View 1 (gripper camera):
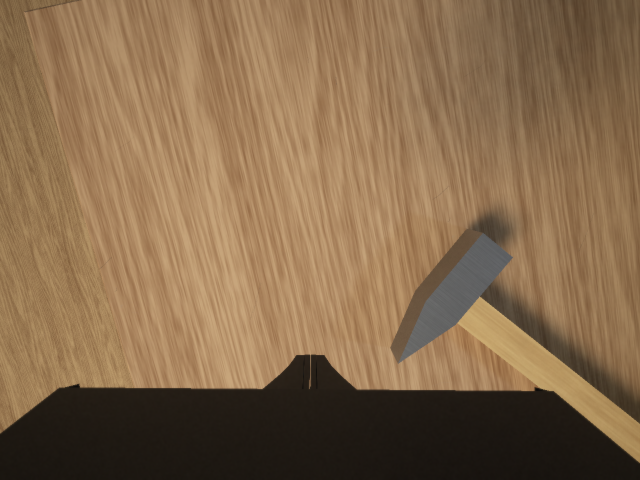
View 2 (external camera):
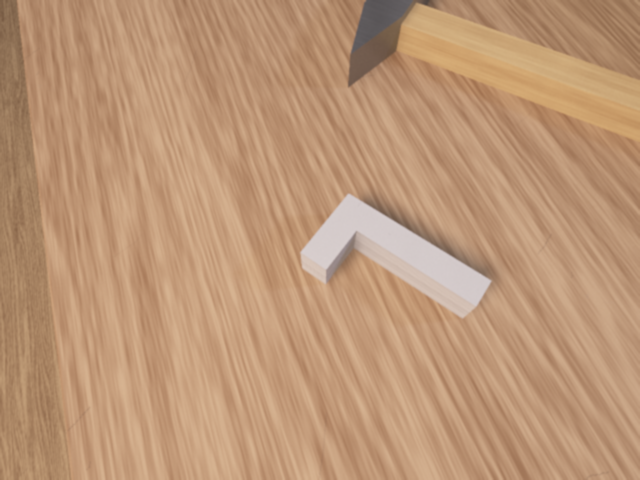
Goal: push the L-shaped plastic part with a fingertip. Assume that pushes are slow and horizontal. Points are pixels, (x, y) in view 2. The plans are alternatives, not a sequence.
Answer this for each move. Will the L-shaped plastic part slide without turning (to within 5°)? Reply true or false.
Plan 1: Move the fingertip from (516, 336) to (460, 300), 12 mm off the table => true
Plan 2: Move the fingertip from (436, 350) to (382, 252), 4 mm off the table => false
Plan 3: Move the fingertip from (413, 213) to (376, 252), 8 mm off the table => false
